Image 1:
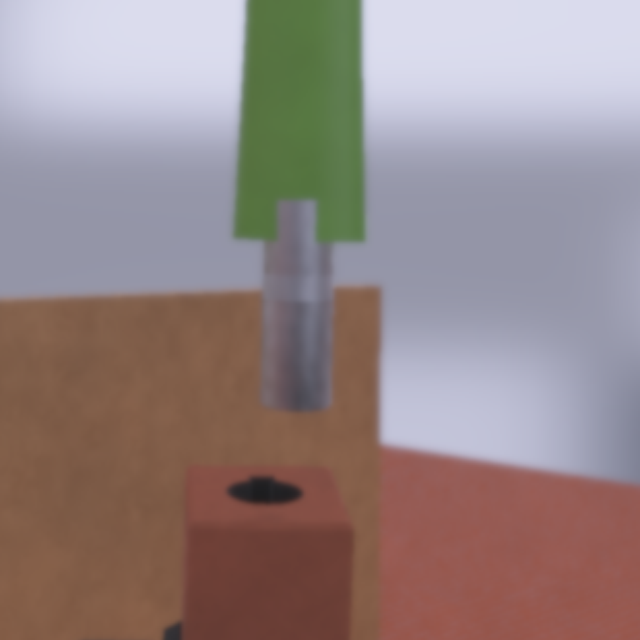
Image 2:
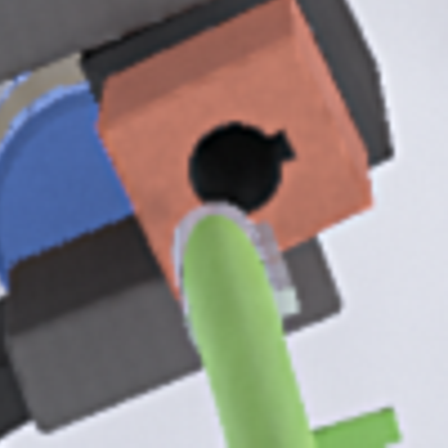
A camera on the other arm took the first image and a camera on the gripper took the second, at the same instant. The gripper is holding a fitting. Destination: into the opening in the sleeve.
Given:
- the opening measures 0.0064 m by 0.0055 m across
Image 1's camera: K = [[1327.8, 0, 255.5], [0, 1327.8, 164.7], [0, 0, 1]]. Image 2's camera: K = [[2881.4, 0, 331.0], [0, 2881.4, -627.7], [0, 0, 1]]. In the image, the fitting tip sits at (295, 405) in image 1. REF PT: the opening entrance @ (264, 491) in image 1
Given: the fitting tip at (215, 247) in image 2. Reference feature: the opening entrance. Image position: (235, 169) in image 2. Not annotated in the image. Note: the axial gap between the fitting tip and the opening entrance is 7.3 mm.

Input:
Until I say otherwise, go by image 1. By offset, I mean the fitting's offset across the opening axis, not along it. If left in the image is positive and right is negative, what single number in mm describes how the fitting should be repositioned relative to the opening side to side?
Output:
+2.1 mm
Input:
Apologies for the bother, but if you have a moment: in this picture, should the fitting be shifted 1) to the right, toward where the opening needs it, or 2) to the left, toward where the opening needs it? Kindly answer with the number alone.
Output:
2
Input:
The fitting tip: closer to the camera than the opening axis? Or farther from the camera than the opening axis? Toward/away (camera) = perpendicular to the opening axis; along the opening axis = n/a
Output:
Closer
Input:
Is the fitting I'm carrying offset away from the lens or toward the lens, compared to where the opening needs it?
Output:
It's offset toward the lens.
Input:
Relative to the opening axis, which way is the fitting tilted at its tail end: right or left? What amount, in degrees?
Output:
0.7° left
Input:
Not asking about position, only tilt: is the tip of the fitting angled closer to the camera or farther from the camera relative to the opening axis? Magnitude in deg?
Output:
5.4° closer
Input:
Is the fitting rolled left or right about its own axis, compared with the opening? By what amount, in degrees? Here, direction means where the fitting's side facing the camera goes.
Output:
10.8° left
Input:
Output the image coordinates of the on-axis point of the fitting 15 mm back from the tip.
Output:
(299, 203)
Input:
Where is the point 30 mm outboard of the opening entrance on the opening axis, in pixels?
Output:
(277, 97)
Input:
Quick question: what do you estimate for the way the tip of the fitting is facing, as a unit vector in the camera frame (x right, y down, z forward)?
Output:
[-0.02, 1.00, -0.01]
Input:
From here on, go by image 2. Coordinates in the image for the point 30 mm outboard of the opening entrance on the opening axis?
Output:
(231, 325)
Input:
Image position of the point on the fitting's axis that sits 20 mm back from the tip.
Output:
(241, 342)
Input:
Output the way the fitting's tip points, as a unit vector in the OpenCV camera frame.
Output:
[-0.11, 0.05, 0.99]
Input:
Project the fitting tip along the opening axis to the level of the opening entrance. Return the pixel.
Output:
(216, 212)
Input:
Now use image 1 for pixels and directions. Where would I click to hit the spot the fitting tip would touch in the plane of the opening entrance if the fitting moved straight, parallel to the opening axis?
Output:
(292, 501)
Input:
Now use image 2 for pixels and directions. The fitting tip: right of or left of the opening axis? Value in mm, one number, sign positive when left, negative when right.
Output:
1.1
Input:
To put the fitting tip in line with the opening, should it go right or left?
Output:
Right
